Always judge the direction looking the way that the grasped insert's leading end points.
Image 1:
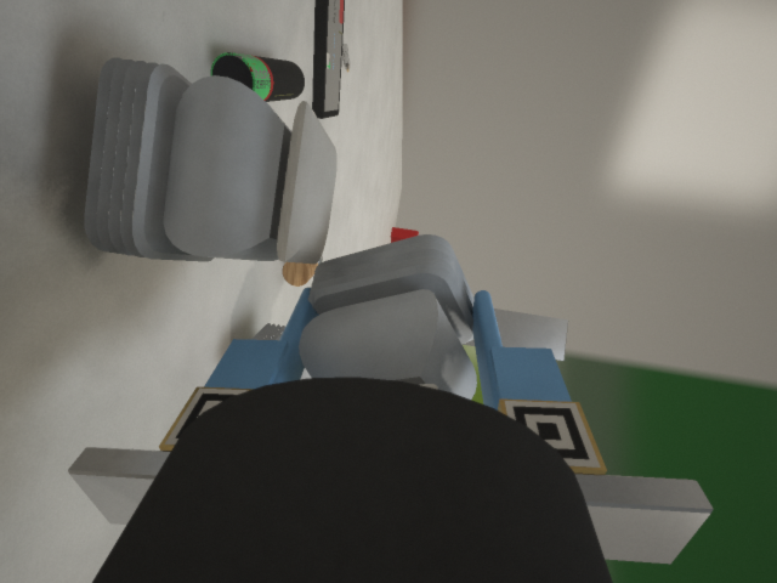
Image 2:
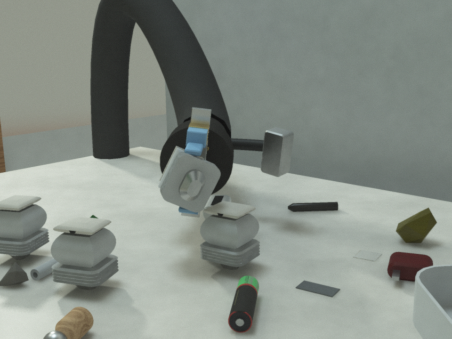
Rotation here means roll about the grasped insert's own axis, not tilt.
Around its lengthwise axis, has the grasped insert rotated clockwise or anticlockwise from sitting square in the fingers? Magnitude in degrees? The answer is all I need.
anticlockwise, 20.9°
